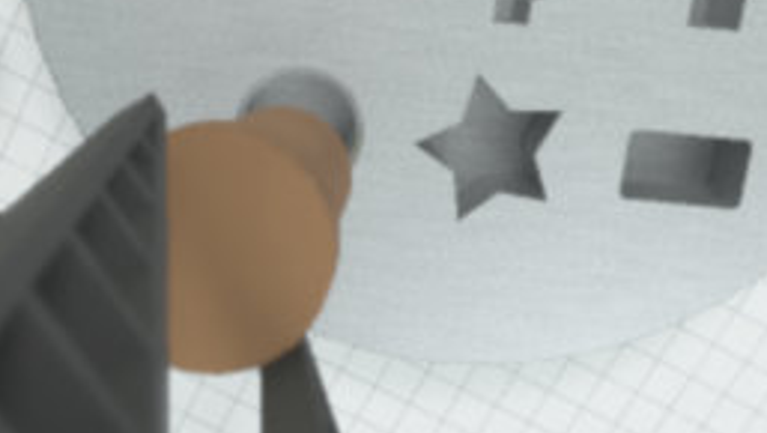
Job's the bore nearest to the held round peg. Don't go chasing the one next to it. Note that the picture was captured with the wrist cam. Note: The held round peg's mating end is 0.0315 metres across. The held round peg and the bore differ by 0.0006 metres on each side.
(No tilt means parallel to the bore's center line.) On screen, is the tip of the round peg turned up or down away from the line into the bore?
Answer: down
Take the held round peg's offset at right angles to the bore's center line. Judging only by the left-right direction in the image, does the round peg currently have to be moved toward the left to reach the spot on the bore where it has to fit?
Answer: No
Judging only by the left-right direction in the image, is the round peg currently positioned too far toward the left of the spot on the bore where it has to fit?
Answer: Yes
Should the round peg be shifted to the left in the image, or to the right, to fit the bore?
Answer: It should be shifted to the right.
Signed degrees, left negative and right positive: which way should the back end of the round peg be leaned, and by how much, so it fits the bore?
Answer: +4°
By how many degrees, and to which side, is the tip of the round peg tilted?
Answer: 4° to the right
